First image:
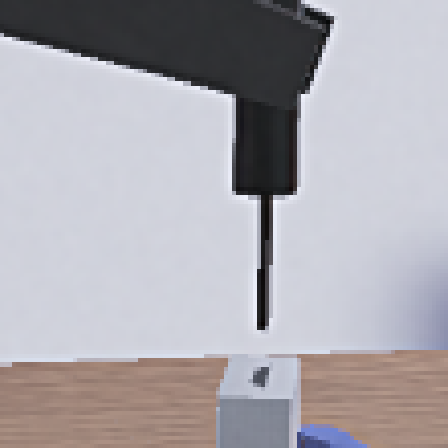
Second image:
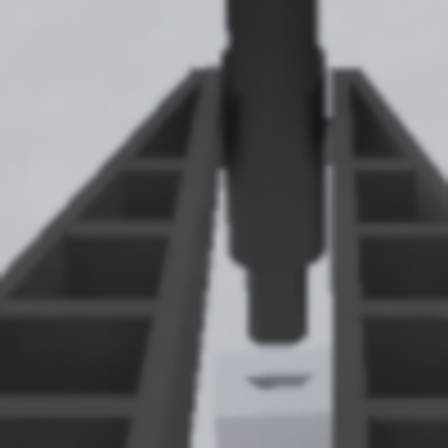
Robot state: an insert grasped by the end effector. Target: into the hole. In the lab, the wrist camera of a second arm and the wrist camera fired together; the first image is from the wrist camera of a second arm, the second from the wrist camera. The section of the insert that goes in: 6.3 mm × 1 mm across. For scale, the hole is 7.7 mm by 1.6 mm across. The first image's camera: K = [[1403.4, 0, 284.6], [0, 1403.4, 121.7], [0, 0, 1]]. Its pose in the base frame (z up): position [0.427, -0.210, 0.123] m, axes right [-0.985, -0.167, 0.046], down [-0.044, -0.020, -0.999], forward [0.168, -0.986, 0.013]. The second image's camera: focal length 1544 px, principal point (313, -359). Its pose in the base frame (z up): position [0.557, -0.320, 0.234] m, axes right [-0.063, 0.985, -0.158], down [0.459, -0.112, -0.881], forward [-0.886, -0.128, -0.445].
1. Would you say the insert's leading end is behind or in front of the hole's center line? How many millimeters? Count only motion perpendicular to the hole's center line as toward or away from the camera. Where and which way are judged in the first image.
0 mm
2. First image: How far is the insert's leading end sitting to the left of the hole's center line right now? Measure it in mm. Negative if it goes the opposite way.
0
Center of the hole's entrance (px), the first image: (260, 376)
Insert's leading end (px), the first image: (263, 323)
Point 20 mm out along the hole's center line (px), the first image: (263, 183)
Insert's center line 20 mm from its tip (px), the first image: (267, 129)
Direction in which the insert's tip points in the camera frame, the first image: [-0.02, 0.99, 0.14]
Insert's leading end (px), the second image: (278, 342)
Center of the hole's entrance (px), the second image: (279, 381)
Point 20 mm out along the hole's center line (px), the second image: (277, 241)
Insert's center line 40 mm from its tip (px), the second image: (272, 33)
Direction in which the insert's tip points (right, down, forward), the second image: [0.00, 0.89, 0.46]
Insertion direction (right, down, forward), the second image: [0.00, 0.89, 0.46]
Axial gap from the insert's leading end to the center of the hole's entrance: 6 mm
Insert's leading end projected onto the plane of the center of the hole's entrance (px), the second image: (279, 379)
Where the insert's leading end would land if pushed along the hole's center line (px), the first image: (262, 376)
